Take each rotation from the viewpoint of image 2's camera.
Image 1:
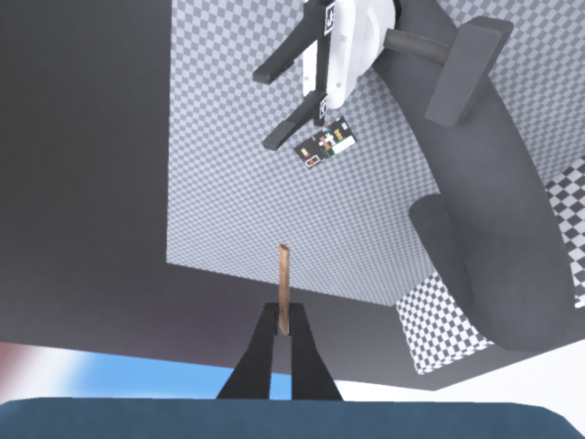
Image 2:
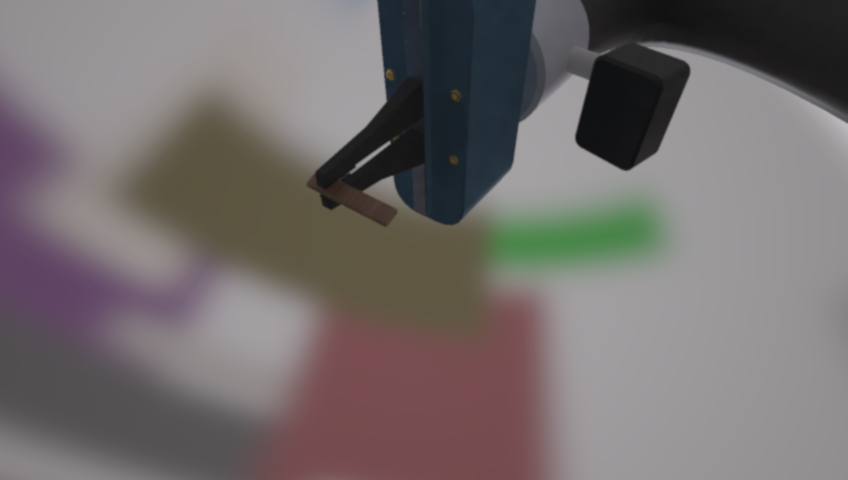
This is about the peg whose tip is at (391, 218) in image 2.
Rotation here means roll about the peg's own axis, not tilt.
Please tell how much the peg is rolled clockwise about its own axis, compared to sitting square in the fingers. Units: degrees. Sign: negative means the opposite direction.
-20
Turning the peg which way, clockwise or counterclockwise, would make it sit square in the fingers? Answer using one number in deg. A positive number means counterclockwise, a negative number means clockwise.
-20
